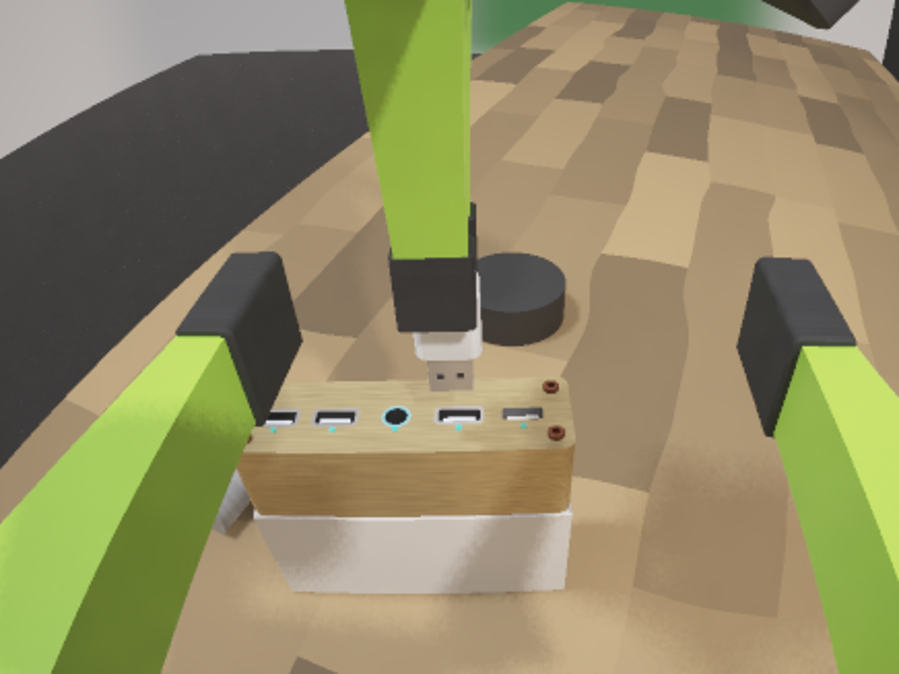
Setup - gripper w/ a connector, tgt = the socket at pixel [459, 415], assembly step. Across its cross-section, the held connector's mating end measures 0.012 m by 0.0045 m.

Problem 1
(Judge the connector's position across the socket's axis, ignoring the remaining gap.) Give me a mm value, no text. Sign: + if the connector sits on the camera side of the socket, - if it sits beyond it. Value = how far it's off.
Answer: 8
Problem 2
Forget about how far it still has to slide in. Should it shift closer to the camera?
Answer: No
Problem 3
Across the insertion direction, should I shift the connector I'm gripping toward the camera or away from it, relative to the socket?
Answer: I should shift it away from the camera.
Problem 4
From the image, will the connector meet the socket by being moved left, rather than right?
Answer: No
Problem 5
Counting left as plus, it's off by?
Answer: 1 mm
